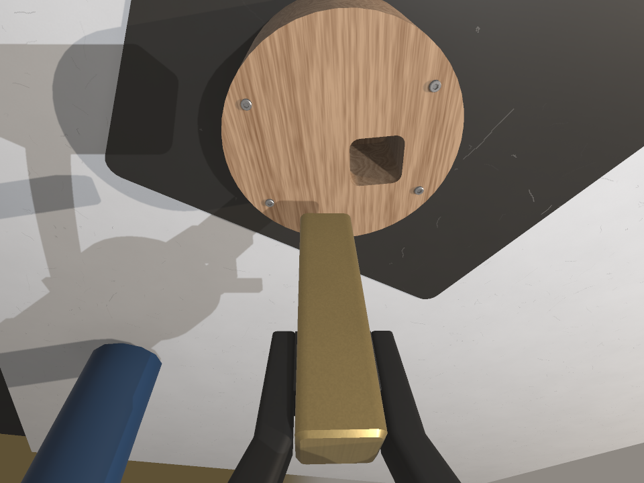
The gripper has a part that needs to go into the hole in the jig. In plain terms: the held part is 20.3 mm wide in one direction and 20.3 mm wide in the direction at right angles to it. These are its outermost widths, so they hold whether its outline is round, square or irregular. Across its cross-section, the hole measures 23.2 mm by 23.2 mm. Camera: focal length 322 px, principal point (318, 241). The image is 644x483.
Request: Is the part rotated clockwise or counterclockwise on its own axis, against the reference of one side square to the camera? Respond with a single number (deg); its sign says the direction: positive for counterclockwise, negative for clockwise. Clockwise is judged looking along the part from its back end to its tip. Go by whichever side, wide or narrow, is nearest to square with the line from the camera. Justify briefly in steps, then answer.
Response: Across its tip, its midline runs from (303, 231) to (345, 231)
Square to the camera, that would run from (303, 232) to (346, 229)
So it's rolled about 5° clockwise
Final answer: -5

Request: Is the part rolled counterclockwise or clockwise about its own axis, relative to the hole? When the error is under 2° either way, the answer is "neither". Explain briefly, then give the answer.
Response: Across its tip, its midline runs from (303, 231) to (345, 231)
Matched to the hole, that would run from (303, 233) to (346, 229)
So it's rolled about 7° clockwise
Final answer: Clockwise

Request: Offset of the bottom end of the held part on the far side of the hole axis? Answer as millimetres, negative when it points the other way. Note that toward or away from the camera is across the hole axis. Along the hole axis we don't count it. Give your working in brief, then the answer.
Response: Tip at (324, 231), hole at (376, 162)
Gap along the axis ≈ 24.2 mm
Pushed straight in, it lands at (322, 197)
Its miss has a component of 25.1 px farther from the camera
Scale that way ≈ 1.86 px/mm
Offset = 25.1 / 1.86 = 13.5 mm
Final answer: 13.5

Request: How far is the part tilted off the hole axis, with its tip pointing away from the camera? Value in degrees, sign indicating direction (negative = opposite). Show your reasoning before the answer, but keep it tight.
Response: Tip at (324, 231)
50 mm back along its center line: (331, 335)
If it were straight, that would be at (330, 339)
The difference has a component of 4.0 px closer to the camera
At about 1.75 px/mm, that's 4.0 / 1.75 = 2.3 mm
Its back end leans asin(2.3 / 50) = 3° that way, so its tip points farther from the camera
Final answer: 3

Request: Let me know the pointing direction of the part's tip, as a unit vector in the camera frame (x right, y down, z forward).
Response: [-0.03, -0.65, 0.76]
